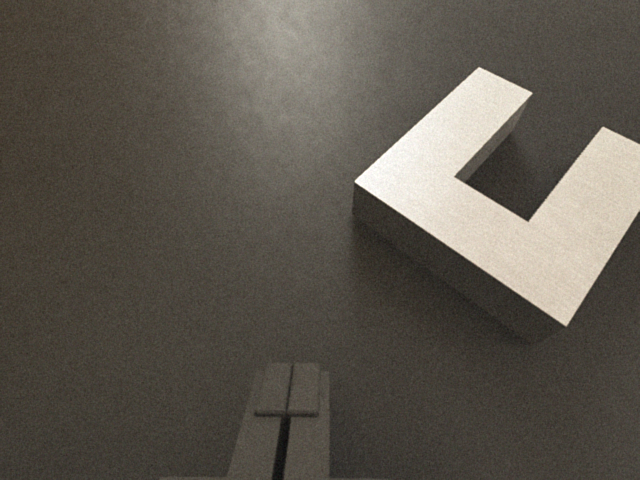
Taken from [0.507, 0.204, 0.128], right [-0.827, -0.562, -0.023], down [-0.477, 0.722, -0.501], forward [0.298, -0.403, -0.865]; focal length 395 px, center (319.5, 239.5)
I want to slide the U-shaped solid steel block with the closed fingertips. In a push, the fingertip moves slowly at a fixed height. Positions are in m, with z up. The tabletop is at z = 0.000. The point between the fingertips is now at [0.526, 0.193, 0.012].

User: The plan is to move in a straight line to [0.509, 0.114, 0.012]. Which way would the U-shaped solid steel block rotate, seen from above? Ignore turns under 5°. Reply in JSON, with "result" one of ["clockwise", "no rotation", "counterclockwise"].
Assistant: {"result": "no rotation"}

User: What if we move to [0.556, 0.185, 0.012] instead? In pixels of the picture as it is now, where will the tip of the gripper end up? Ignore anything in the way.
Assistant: [230, 308]

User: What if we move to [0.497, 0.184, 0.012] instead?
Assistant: [402, 424]

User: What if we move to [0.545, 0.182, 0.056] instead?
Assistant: [235, 250]
